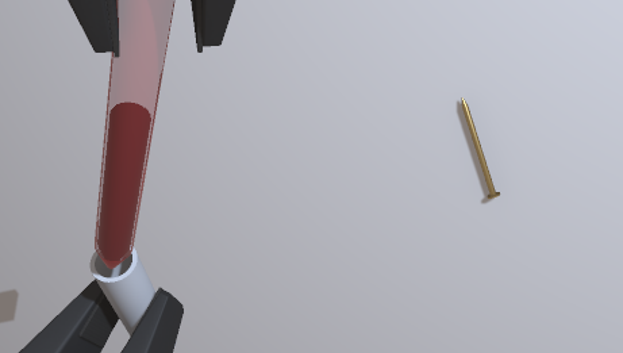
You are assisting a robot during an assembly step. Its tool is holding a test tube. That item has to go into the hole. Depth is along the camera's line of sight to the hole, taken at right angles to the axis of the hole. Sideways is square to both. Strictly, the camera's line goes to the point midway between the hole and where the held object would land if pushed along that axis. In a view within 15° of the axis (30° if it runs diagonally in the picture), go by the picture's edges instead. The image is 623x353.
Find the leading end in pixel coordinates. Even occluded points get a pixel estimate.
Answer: (111, 265)
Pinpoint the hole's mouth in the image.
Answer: (113, 261)
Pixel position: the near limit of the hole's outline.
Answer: (121, 275)
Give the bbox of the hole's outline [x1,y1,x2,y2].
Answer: [94, 244, 132, 278]
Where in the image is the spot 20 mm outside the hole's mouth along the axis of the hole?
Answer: (89, 215)
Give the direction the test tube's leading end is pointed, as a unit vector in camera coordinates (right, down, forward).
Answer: [-0.20, 0.57, 0.80]
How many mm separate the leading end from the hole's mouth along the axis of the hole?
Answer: 1.8 mm
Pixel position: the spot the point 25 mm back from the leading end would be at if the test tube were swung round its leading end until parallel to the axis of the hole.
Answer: (78, 206)
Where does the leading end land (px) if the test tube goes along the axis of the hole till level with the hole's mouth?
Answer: (113, 268)
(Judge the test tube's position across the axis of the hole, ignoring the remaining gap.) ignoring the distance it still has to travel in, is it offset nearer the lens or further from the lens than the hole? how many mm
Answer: nearer the lens, 2.1 mm
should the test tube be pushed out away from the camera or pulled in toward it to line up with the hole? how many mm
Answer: pushed out away from the camera, 2.1 mm
